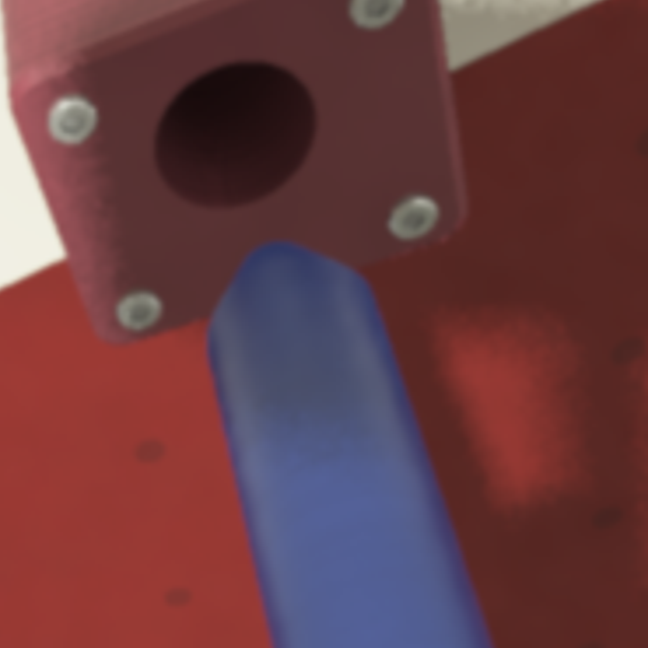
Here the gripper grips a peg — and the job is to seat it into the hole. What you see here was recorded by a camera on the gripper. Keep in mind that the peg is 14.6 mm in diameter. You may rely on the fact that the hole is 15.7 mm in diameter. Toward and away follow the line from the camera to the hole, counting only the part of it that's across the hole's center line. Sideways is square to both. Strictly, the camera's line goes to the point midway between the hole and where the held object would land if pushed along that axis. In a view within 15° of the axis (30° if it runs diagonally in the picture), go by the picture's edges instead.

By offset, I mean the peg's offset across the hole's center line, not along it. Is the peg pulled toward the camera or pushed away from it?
pushed
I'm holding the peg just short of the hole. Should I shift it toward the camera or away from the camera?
I should shift it toward the camera.
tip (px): (273, 271)
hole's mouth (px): (234, 137)
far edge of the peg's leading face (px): (279, 299)
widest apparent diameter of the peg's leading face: 74 px
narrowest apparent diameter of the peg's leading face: 56 px
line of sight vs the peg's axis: 37°
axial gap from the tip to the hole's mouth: 20.2 mm
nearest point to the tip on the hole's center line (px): (263, 264)
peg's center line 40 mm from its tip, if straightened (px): (350, 598)
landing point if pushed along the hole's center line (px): (243, 145)
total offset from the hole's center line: 1.3 mm
